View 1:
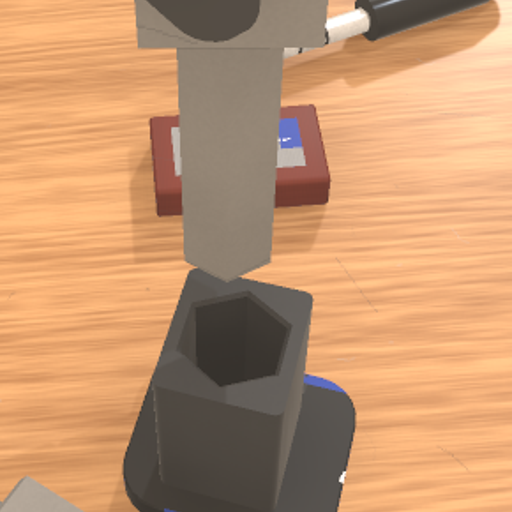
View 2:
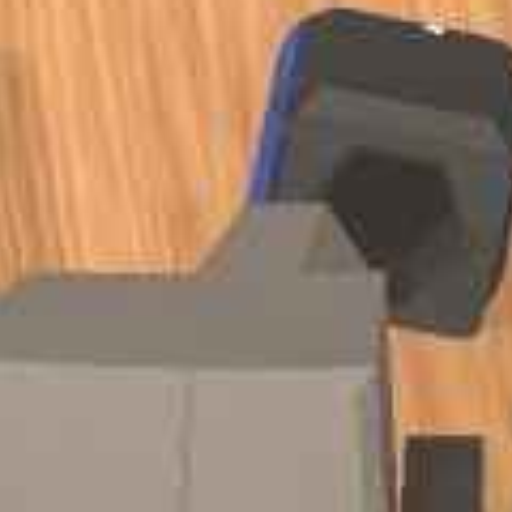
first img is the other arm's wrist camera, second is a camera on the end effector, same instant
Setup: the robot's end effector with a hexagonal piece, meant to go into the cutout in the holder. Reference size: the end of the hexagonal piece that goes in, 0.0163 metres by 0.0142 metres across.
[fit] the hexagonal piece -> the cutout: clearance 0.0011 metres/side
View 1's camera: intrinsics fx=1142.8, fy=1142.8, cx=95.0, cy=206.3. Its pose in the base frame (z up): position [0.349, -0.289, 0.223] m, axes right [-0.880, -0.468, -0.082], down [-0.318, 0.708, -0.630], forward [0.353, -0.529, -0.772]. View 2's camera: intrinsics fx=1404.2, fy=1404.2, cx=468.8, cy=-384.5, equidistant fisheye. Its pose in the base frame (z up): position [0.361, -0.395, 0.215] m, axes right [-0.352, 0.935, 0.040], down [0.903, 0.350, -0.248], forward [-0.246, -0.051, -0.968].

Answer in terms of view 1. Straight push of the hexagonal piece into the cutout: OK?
Not yet. Twist the hexagonal piece 14° clockwise, as seen from its tail end. Shift the hexagonal piece 1 mm right and 10 mm toward the camera. Then guide it straight in.
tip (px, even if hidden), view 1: [227, 245]
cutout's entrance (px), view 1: [234, 338]
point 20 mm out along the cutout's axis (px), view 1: [235, 269]
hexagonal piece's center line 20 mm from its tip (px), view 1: [228, 166]
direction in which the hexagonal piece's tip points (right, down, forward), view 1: [0.08, 0.63, 0.77]
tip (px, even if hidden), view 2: [288, 267]
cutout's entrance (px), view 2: [386, 229]
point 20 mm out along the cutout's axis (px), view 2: [382, 265]
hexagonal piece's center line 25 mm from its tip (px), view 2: [264, 326]
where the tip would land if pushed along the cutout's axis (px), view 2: [299, 242]
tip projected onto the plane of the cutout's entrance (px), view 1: [226, 290]
